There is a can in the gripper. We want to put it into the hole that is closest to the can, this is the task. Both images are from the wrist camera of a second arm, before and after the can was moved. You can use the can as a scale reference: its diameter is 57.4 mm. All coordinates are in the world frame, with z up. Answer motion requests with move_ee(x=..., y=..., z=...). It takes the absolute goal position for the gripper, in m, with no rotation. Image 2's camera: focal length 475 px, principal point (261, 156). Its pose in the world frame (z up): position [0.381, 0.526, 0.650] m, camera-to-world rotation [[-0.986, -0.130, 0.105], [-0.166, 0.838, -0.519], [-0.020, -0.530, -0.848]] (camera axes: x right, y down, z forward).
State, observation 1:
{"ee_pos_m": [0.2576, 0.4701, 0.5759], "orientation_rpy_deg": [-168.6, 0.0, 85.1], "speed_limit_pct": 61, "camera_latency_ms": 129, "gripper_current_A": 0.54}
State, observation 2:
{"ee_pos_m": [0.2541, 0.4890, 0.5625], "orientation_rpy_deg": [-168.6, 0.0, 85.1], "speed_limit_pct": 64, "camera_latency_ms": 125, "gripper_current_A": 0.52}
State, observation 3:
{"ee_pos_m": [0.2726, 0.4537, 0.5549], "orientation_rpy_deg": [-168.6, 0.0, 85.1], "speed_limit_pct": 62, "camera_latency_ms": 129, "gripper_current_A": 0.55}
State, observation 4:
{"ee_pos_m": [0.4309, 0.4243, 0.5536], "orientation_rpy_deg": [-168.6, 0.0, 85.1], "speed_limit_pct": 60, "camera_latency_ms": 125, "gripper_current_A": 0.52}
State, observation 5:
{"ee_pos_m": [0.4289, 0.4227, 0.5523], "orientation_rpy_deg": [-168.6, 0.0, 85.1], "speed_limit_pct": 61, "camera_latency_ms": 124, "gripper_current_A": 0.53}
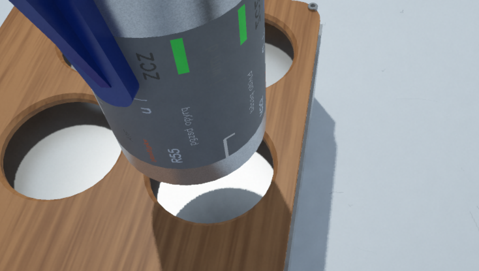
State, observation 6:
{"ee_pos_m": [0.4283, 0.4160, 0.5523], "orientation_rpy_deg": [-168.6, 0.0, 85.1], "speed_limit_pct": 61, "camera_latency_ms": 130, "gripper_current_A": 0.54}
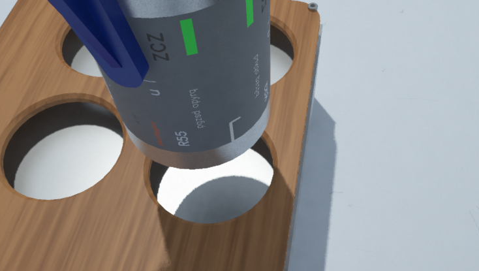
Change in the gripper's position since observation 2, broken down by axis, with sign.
[0.1742, -0.0730, -0.0102]

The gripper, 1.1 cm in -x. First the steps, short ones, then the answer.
Now at [0.4283, 0.4160, 0.5523]
Move by [-0.0110, 0.0000, 0.0000]
x: 0.4283 - 0.0110 = 0.4173
y: 0.4160 + 0.0000 = 0.4160
z: 0.5523 + 0.0000 = 0.5523
Answer: move_ee(x=0.4173, y=0.4160, z=0.5523)

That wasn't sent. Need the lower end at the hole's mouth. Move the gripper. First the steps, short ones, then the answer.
Now at [0.4283, 0.4160, 0.5523]
Move by [-0.0003, 0.0000, -0.0410]
x: 0.4283 - 0.0003 = 0.4280
y: 0.4160 + 0.0000 = 0.4160
z: 0.5523 - 0.0410 = 0.5113
Answer: move_ee(x=0.4280, y=0.4160, z=0.5113)
